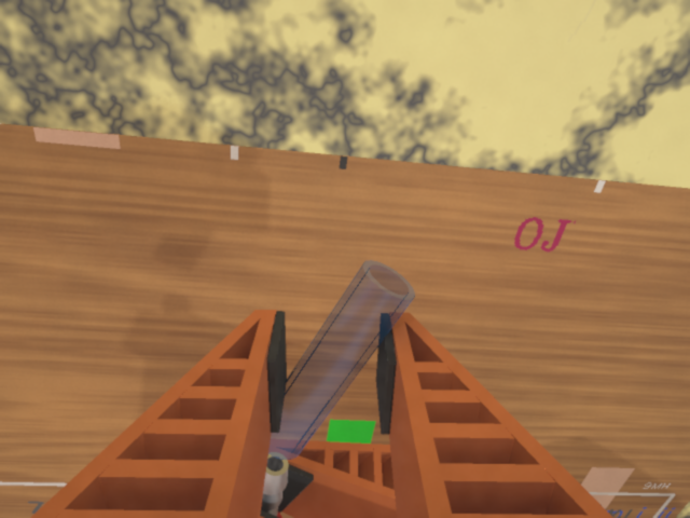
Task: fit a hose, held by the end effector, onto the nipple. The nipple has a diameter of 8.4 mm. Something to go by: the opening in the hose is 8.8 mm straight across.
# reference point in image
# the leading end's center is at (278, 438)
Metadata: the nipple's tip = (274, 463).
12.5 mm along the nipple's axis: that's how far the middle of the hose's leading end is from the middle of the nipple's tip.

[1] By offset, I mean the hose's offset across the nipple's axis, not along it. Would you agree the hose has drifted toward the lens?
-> Yes
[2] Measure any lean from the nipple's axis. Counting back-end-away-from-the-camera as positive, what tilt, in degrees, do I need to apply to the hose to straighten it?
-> -6 degrees
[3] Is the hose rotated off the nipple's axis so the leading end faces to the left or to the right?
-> left
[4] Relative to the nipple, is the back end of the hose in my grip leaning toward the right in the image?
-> Yes
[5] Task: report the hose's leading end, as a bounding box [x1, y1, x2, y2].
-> [254, 417, 301, 460]
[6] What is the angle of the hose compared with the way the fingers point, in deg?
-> 90°
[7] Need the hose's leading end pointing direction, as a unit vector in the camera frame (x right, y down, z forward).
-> [-0.50, 0.78, 0.39]
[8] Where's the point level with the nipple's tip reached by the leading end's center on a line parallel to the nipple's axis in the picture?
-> (268, 472)
